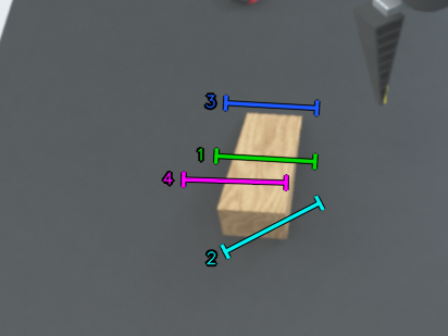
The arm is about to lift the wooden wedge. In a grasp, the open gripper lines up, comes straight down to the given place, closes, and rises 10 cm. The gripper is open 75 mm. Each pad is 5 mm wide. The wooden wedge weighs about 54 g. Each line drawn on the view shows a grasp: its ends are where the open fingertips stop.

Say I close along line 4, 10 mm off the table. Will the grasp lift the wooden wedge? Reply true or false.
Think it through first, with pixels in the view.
Open fingertips: (183, 179) and (286, 182)
Way in: a finger hits the wooden wedge at (288, 175).
Answer: false
